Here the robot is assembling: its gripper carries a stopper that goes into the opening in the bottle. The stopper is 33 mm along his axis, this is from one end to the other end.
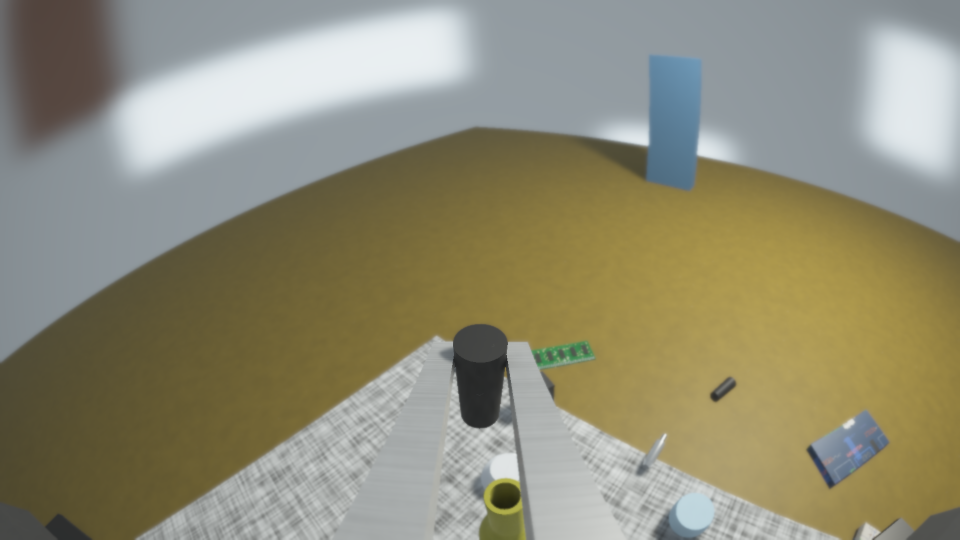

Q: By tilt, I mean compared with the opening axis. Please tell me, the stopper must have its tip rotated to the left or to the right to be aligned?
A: To the right.
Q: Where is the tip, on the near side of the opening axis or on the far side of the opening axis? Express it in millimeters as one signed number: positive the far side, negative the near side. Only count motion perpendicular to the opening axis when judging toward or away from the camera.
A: 2.1
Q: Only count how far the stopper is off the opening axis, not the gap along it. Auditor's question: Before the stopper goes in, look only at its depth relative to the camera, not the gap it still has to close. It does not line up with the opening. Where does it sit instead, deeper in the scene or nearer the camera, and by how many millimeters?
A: Deeper in the scene, 2.1 mm
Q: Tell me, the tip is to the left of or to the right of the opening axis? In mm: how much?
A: 4.1 mm left
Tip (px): (480, 412)
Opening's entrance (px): (504, 495)
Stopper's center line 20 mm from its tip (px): (480, 373)
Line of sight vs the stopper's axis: 34°
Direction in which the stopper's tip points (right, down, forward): [0.00, 0.83, 0.56]
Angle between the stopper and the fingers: 68°
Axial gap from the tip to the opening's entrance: 65.5 mm
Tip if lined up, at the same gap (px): (493, 415)
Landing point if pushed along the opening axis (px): (495, 493)
